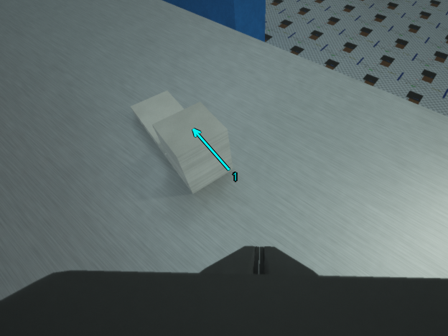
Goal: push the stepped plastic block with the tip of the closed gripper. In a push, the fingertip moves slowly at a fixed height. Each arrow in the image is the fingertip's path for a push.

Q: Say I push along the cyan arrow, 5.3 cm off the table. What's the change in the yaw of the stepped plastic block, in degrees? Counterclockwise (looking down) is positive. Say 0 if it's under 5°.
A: 0
